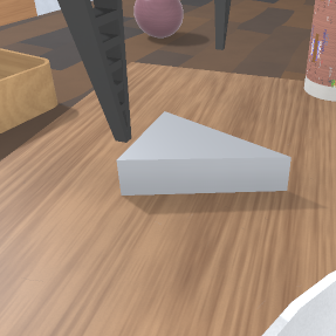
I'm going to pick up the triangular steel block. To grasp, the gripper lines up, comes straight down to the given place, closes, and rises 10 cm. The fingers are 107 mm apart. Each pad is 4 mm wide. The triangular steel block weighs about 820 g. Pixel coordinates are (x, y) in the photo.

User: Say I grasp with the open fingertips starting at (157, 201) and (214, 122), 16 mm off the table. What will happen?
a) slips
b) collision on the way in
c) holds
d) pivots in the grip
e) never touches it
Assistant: c
